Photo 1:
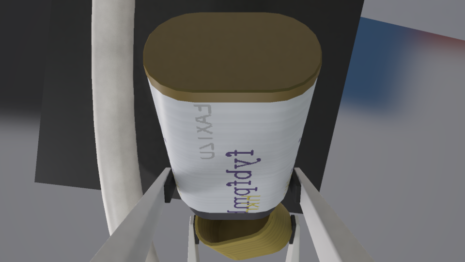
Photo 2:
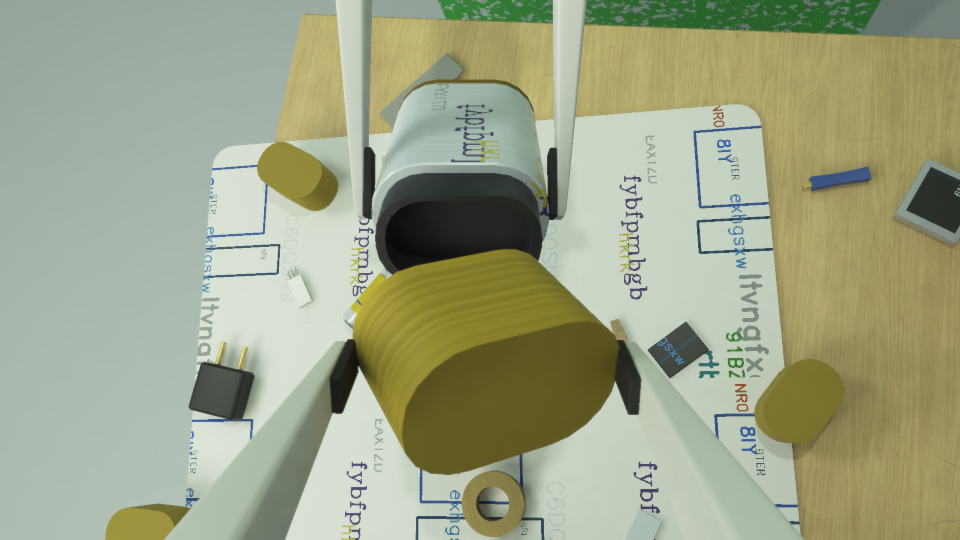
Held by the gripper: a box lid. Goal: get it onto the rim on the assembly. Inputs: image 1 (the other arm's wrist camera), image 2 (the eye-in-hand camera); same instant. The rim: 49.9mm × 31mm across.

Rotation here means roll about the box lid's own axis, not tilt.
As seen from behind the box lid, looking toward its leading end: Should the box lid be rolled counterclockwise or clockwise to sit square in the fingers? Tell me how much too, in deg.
counterclockwise, 4°
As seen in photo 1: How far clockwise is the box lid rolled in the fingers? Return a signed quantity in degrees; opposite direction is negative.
-4
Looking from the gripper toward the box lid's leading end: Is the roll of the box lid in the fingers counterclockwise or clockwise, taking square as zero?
clockwise
